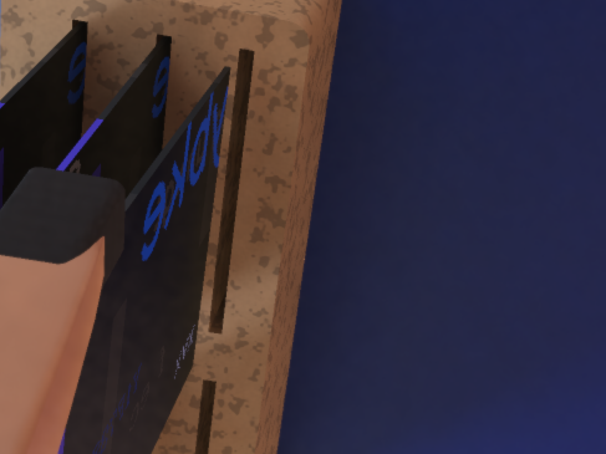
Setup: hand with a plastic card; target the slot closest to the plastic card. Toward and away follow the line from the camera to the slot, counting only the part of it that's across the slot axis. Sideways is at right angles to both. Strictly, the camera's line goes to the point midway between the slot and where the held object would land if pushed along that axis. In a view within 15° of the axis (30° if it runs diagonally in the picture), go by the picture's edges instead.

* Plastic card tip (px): (208, 221)
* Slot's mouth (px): (230, 198)
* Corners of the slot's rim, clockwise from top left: (239, 48), (254, 51), (221, 333), (208, 331)
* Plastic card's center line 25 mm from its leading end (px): (160, 306)
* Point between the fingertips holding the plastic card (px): (78, 447)
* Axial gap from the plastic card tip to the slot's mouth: 7.4 mm
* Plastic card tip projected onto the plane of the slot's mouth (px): (220, 197)
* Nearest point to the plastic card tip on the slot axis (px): (218, 223)
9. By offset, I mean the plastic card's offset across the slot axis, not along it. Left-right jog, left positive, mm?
-1.5 mm
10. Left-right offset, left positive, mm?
1.5 mm
